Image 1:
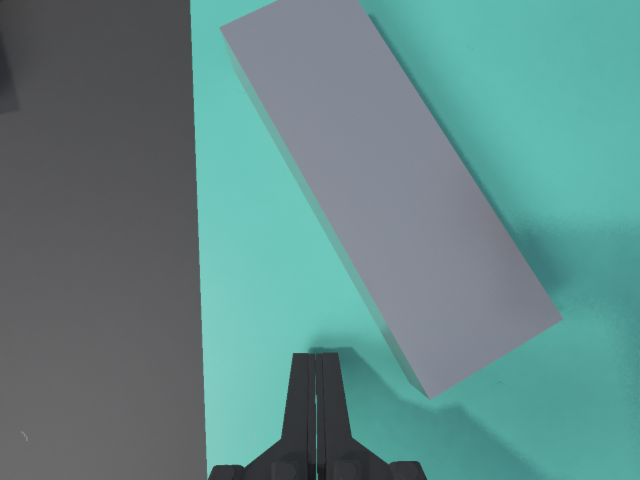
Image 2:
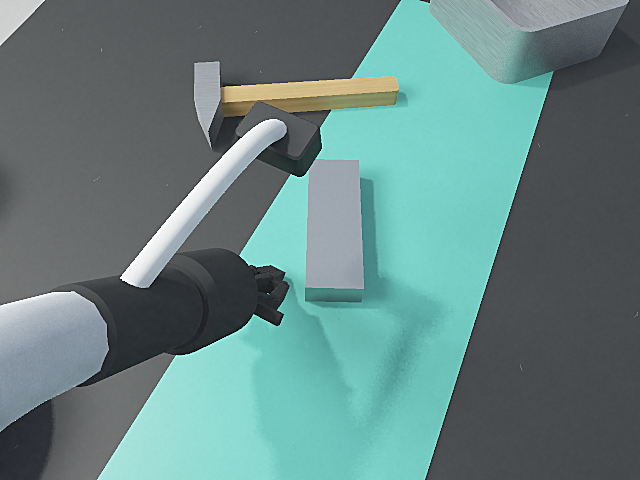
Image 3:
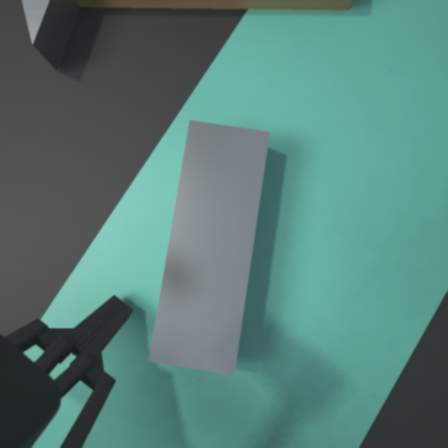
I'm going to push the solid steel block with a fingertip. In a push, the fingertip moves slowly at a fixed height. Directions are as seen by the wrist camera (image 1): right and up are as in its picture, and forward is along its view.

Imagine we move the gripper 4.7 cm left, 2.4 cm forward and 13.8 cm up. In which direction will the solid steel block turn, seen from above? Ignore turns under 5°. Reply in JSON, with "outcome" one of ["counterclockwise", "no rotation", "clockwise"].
{"outcome": "no rotation"}

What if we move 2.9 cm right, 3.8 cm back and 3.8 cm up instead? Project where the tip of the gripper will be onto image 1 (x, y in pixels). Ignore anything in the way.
(429, 260)
